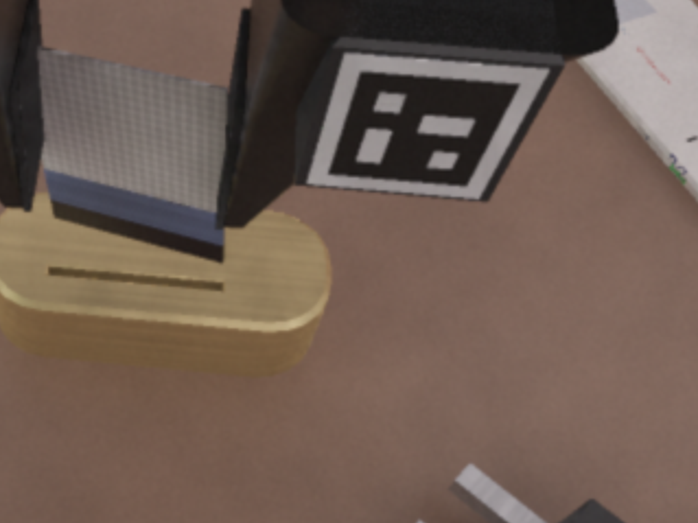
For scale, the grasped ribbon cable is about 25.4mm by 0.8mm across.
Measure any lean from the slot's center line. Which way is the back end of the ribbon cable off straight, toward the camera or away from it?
Away from the camera, by 3°.

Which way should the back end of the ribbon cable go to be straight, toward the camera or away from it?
Toward the camera, by 3°.

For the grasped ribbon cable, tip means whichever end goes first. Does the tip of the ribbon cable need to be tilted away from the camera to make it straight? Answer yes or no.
yes

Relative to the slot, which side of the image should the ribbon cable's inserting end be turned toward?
Left

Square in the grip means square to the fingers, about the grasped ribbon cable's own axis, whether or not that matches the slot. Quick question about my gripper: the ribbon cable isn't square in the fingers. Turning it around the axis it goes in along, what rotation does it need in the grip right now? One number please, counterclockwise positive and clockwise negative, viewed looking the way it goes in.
17°

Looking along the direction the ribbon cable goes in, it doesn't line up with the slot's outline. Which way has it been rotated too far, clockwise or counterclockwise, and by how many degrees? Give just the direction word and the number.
clockwise 17

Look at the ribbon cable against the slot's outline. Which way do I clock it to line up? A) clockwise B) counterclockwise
B

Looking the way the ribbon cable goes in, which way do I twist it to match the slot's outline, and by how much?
Counterclockwise, 17°
